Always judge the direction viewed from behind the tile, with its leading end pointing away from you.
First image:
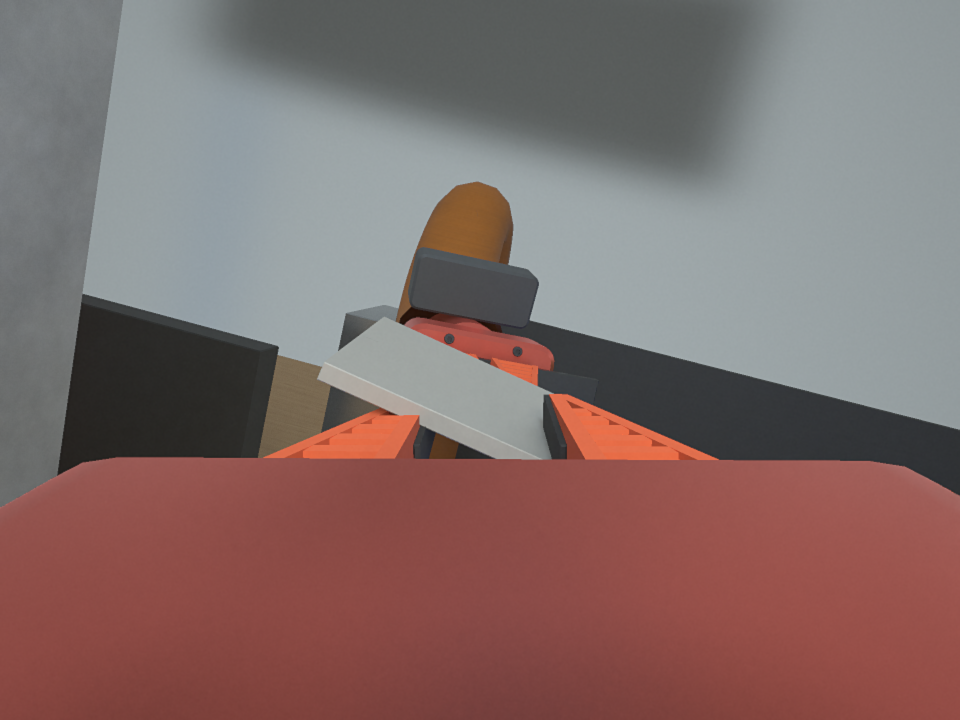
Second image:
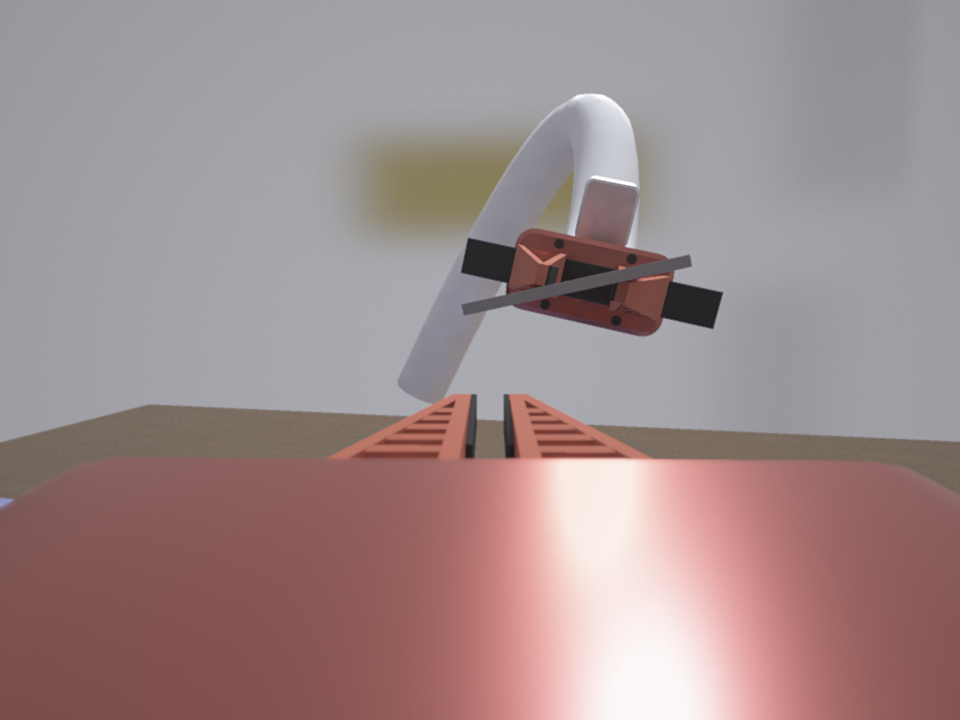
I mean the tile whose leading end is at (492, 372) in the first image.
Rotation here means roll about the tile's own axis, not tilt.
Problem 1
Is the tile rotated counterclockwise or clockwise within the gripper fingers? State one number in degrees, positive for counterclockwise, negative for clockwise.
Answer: -25
